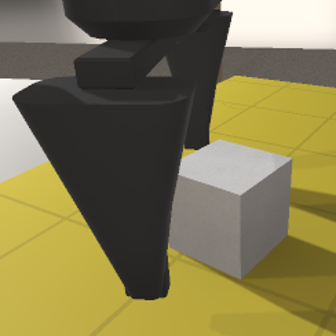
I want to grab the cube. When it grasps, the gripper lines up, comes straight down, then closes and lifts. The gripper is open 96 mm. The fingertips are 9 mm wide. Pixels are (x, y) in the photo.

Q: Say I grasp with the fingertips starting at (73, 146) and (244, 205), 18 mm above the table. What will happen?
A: A finger hits the cube on the way in.
